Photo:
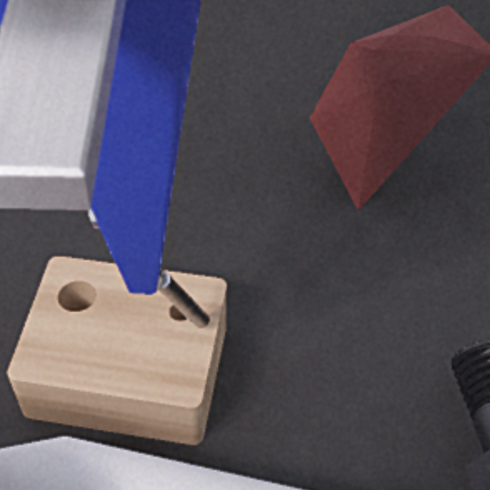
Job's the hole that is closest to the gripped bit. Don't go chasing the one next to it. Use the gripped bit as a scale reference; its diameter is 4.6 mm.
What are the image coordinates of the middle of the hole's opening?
(180, 311)
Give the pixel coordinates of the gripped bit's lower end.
(202, 321)
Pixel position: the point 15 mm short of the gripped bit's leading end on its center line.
(181, 300)
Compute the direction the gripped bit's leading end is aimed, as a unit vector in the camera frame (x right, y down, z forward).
[0.34, 0.38, 0.86]
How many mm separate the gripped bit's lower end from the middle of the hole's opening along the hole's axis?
3.1 mm
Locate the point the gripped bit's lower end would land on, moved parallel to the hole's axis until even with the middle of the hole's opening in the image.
(202, 327)
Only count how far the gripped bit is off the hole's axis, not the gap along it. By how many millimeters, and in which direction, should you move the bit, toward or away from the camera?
5.8 mm away from the camera
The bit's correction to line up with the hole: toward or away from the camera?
Away
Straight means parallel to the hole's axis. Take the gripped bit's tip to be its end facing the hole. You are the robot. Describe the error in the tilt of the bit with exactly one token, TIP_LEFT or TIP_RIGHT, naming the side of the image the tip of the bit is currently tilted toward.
TIP_RIGHT
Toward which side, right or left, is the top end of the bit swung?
left
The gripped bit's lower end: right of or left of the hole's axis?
Right
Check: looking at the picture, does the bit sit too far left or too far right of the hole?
Too far right
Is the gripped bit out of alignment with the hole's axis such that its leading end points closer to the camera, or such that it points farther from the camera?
Farther
